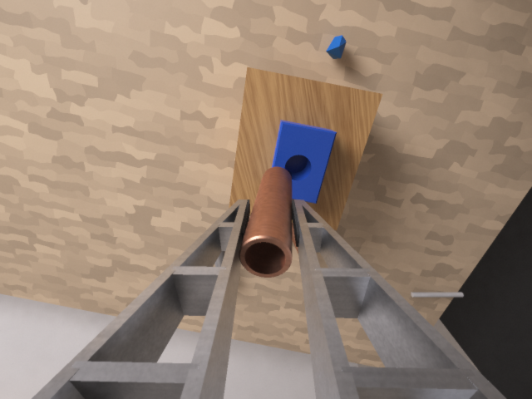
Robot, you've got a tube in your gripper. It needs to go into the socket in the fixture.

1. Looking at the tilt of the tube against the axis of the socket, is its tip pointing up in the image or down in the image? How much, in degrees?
up, 5 deg

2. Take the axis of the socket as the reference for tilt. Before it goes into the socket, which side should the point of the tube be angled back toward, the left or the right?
It should be angled back toward the left.

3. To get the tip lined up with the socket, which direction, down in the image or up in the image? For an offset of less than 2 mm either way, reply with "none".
none

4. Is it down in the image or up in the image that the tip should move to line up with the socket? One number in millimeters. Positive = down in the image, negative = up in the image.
1
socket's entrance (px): [298, 168]
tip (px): [276, 181]
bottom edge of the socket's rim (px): [297, 180]
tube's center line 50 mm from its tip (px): [270, 221]
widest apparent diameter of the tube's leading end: 30 px
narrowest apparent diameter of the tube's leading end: 28 px
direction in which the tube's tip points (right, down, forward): [0.10, -0.45, 0.89]

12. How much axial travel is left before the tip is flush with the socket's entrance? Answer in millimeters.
Unclear from this far: about 23 to 43 mm. A closer look would help.
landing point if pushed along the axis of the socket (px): [276, 167]
